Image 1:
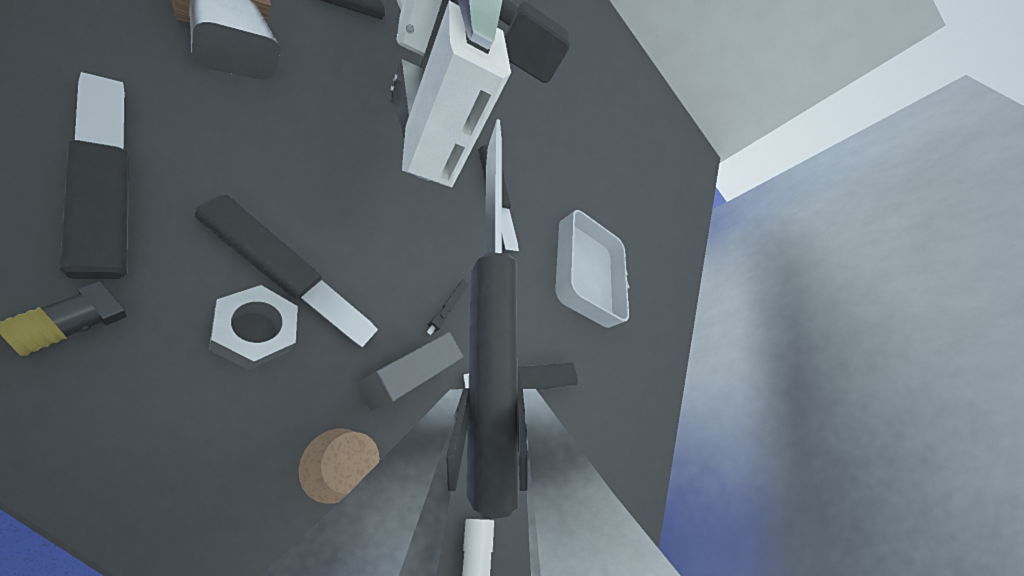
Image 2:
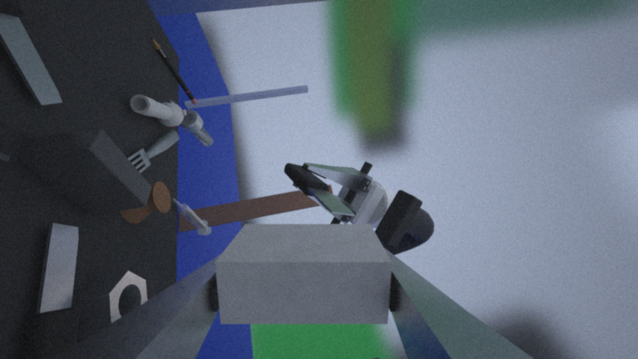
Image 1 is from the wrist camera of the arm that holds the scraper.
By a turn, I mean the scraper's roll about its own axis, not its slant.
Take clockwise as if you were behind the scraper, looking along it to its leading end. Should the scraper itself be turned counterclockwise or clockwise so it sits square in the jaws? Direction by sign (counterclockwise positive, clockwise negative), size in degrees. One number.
14
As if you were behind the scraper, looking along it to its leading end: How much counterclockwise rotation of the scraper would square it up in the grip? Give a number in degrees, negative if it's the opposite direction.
14
